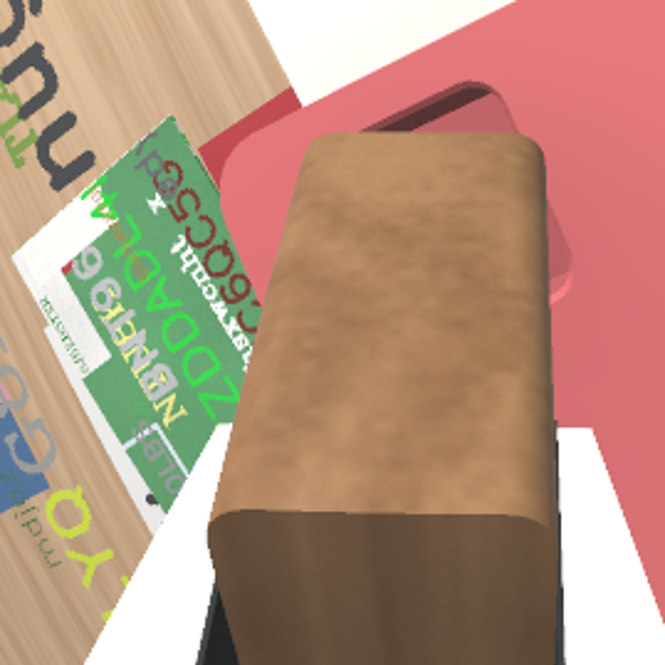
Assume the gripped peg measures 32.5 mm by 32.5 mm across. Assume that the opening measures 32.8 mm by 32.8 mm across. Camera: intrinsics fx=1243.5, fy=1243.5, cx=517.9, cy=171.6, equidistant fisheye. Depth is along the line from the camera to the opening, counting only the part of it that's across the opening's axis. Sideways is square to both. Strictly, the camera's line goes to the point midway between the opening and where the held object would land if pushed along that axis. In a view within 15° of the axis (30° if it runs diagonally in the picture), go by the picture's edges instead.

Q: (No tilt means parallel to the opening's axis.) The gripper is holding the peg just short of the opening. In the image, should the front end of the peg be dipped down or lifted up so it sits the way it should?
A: down
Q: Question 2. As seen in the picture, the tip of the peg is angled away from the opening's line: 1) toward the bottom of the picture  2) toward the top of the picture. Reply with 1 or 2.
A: 2
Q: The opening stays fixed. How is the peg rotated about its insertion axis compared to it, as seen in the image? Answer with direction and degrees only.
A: clockwise 29 degrees
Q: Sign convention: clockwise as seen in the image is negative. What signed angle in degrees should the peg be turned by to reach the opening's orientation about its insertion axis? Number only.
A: 29
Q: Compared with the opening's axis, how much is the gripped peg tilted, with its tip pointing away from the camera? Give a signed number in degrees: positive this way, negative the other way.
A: +6
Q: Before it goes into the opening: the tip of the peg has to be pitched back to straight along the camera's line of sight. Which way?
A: Toward the lens
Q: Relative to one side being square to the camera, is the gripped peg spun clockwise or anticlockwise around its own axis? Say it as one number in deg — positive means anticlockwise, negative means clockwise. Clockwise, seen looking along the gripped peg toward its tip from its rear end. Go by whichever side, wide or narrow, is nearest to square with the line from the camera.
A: +7
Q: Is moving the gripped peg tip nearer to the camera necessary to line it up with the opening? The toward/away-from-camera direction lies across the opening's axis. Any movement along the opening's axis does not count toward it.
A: No
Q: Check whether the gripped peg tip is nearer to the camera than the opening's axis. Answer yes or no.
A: Yes
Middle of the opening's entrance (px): (437, 222)
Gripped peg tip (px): (427, 233)
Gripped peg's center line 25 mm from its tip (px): (414, 350)
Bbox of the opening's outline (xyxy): [307, 76, 578, 358]
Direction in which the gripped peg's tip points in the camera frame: [0.00, -0.53, 0.85]
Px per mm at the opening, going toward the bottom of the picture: 6.7
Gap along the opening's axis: 11.7 mm
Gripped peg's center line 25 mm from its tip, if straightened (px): (345, 270)
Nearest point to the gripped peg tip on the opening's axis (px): (405, 236)
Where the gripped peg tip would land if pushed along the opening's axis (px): (458, 219)
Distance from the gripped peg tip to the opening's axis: 3.3 mm
